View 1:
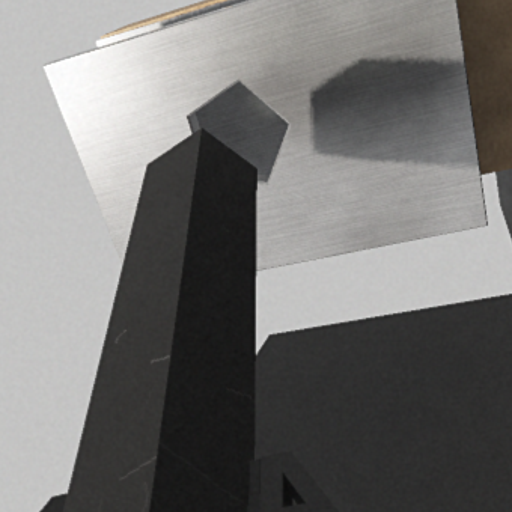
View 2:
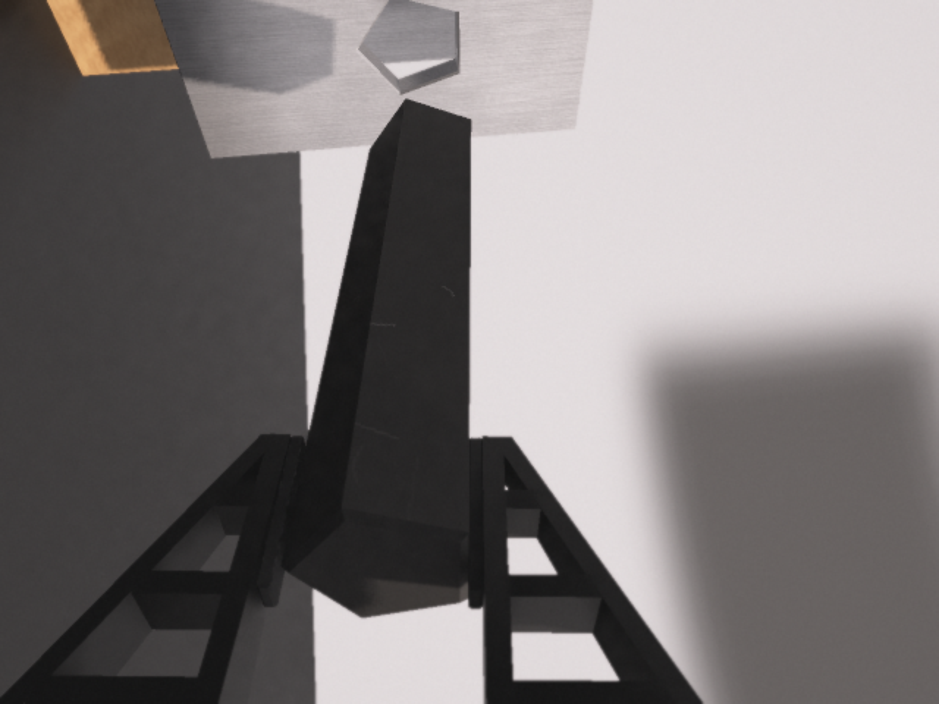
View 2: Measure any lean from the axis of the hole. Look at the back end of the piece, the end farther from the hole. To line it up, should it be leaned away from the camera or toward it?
Away
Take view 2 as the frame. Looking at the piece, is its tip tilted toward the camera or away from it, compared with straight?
away
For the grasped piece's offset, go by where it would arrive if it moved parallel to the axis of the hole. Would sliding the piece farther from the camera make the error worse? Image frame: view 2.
Yes
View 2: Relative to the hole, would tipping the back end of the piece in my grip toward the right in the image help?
Yes
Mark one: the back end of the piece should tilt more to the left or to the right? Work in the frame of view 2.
right
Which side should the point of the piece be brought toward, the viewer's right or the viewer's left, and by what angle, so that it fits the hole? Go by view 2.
The viewer's left, 6°
